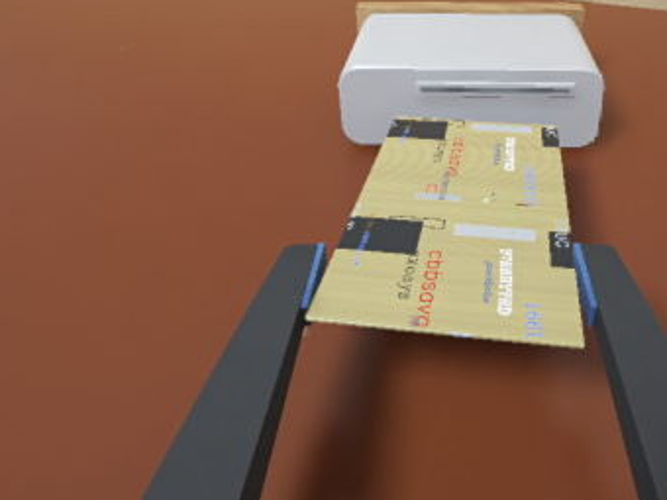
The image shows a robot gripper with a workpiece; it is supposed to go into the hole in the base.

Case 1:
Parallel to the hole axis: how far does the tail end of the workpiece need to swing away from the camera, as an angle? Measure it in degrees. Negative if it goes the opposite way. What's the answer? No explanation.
3
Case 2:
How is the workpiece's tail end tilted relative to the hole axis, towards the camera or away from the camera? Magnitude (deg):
3° towards
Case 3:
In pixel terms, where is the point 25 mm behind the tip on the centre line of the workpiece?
(468, 162)
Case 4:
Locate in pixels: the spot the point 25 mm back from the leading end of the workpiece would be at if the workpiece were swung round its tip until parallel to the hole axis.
(476, 166)
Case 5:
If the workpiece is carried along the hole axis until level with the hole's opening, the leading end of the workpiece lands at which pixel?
(473, 89)
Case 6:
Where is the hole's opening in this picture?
(495, 90)
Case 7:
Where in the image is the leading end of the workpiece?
(474, 122)
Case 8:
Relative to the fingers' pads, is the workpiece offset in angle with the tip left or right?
right
